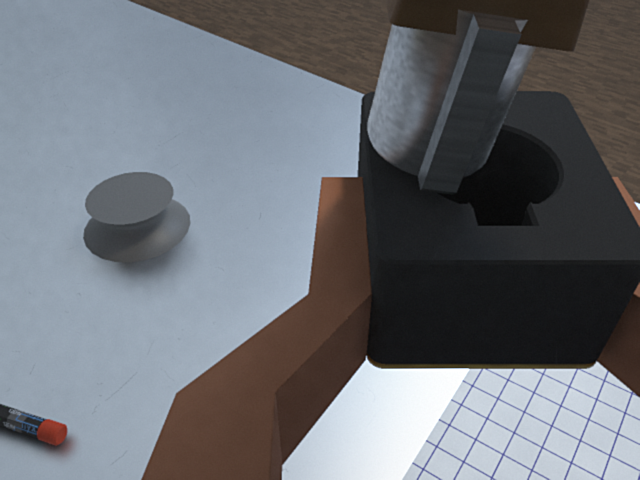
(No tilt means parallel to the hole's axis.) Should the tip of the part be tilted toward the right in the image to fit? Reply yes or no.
yes

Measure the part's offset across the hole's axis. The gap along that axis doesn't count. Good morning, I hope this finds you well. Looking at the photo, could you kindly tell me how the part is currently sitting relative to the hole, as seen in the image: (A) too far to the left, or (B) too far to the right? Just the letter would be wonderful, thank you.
A
